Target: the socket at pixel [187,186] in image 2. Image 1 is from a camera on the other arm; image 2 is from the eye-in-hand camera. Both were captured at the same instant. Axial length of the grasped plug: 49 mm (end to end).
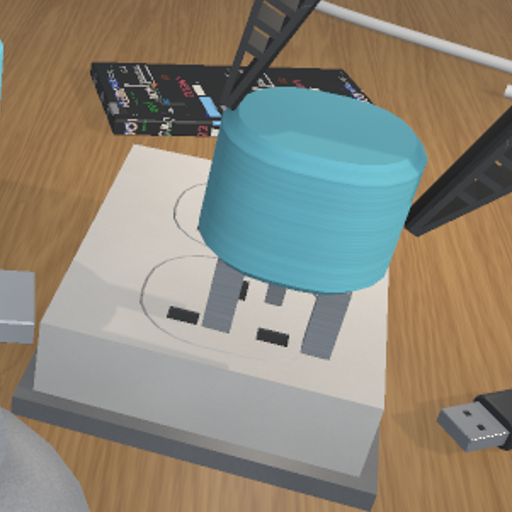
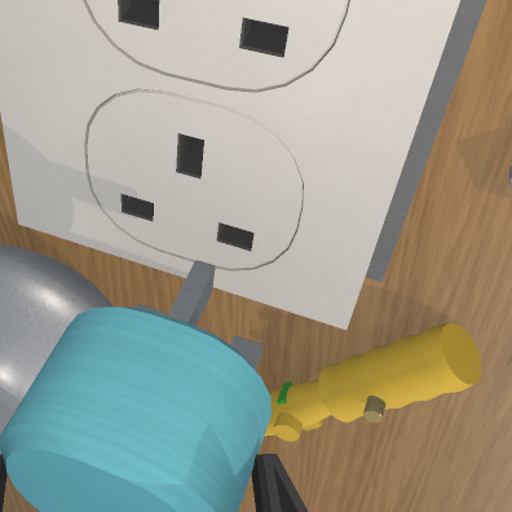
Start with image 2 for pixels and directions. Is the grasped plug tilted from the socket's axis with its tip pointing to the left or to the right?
left
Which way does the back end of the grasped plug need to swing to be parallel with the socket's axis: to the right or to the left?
left
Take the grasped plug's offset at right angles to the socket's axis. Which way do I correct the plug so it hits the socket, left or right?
left
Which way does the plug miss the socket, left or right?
right
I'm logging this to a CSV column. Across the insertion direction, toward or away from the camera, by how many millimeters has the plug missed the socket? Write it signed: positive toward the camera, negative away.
-14
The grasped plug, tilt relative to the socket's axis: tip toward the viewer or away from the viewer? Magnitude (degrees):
toward, 1°
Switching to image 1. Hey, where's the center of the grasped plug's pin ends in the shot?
(270, 314)
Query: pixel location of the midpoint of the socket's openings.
(233, 304)
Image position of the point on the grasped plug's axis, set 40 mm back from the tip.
(315, 162)
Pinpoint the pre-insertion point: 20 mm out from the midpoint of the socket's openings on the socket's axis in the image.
(248, 237)
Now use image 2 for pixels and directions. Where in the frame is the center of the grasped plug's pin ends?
(202, 299)
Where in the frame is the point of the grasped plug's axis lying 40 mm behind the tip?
(123, 464)
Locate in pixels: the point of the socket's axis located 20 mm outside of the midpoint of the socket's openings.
(147, 250)
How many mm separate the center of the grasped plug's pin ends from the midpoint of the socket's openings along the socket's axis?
12 mm
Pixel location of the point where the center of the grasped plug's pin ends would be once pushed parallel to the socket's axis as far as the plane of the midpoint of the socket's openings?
(221, 261)
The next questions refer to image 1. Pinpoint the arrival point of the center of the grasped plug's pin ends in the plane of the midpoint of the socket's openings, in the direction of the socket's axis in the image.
(259, 354)
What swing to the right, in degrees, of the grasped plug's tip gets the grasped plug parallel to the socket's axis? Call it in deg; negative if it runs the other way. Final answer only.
1
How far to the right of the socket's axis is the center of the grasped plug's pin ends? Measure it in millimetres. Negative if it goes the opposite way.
9
